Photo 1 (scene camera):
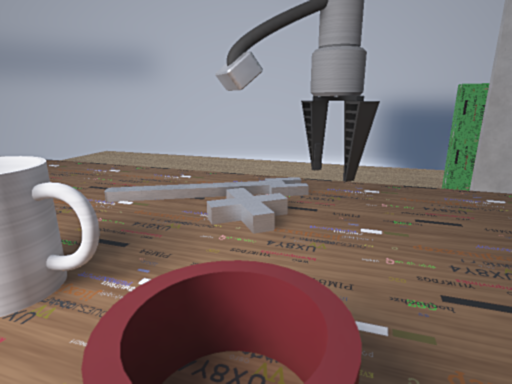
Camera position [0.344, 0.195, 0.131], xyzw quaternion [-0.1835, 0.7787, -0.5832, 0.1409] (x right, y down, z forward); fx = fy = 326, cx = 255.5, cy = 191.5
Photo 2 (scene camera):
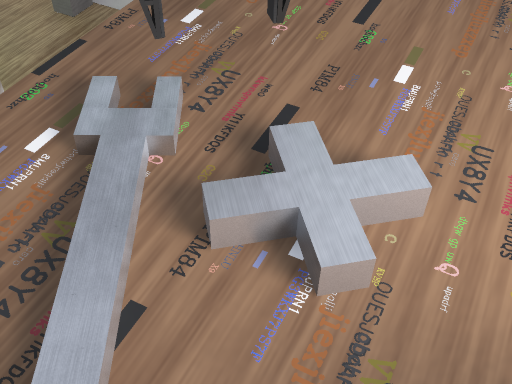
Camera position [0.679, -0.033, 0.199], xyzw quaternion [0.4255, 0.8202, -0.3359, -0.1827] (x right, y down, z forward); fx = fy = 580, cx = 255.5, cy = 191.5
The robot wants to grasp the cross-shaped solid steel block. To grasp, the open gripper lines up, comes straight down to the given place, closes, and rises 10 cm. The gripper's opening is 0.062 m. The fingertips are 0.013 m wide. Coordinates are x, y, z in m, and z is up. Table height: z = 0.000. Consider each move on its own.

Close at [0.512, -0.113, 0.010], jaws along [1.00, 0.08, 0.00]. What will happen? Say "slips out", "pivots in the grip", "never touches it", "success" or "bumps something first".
success

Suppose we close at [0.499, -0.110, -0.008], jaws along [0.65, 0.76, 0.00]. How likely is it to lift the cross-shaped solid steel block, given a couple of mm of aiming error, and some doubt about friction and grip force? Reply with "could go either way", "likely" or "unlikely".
unlikely

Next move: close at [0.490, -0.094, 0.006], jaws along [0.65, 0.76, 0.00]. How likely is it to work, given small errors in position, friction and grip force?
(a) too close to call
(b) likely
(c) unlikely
b

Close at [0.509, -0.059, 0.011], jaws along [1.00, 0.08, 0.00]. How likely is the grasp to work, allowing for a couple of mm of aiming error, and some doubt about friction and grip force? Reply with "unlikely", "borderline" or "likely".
unlikely

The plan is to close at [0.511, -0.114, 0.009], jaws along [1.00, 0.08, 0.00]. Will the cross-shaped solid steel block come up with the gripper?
Yes

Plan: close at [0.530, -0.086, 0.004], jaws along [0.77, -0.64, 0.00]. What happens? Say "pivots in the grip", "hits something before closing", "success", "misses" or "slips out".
success

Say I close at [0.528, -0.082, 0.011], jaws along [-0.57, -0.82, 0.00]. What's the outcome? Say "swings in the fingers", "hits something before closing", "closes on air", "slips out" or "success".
hits something before closing

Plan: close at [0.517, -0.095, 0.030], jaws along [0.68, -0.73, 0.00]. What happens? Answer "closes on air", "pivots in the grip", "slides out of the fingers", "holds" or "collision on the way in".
closes on air

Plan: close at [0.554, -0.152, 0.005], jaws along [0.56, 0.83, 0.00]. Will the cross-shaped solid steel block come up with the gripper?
No.

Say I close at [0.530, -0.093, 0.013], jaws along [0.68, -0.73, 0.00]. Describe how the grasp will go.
It's held firmly, and lifts cleanly.
